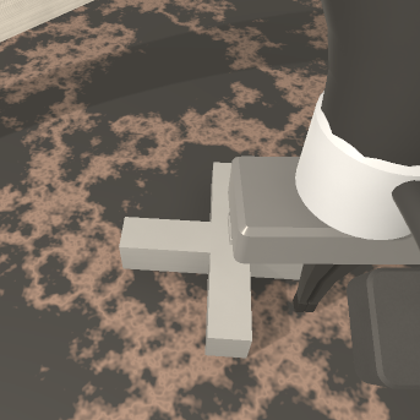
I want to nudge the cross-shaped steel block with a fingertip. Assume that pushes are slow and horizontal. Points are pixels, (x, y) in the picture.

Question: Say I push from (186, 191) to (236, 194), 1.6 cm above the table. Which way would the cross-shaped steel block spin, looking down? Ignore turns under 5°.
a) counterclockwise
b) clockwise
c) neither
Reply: b
